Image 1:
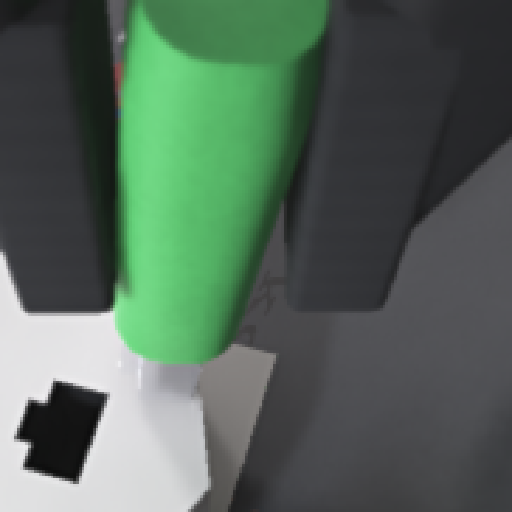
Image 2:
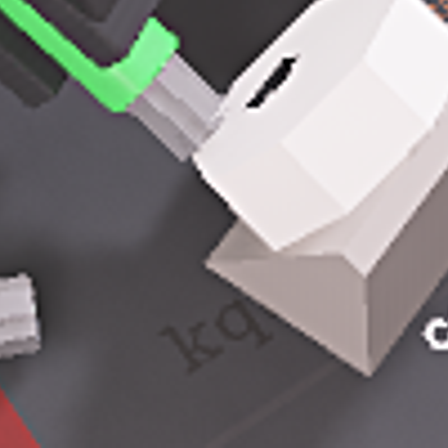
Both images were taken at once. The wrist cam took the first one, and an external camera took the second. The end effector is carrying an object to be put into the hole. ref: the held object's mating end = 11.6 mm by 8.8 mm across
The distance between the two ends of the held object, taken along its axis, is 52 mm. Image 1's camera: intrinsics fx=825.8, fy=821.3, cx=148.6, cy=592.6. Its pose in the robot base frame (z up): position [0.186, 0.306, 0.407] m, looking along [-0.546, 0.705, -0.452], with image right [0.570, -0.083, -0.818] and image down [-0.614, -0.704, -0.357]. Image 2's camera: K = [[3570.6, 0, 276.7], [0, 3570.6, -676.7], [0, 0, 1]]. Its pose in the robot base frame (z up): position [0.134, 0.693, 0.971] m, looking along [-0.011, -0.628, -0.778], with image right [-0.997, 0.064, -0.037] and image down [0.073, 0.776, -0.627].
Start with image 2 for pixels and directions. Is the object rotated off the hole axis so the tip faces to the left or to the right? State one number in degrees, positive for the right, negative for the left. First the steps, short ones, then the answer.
Tip at [208, 133]
10 mm back along its center line: [167, 96]
If it were straight, that would be at [170, 95]
The difference has a component of 2.8 px to the left
At about 5.55 px/mm, that's 2.8 / 5.55 = 0.5 mm
Its back end leans asin(0.5 / 10) = 3° that way, so its tip points to the right
So: +3

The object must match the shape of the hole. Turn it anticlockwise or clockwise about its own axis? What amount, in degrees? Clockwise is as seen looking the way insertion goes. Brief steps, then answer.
Across its tip, its midline runs from [192, 155] to [223, 112]
Matched to the hole, that would run from [189, 157] to [227, 109]
So it's rolled about 16° anticlockwise
So: 16 degrees clockwise

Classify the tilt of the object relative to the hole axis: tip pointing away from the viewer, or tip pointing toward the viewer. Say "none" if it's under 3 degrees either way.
Toward
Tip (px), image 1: [165, 357]
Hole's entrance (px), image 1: [65, 430]
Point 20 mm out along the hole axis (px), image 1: [32, 347]
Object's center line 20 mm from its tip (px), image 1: [181, 263]
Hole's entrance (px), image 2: [271, 82]
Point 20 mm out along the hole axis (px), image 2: [196, 6]
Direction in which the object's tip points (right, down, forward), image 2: [0.74, 0.68, 0.01]
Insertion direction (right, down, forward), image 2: [0.68, 0.72, 0.12]
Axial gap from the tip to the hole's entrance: 0.7 mm
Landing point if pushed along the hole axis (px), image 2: [210, 136]
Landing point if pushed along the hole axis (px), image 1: [165, 360]

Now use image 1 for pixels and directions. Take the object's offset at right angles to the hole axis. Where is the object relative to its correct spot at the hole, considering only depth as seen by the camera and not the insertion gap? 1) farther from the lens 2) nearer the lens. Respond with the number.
1
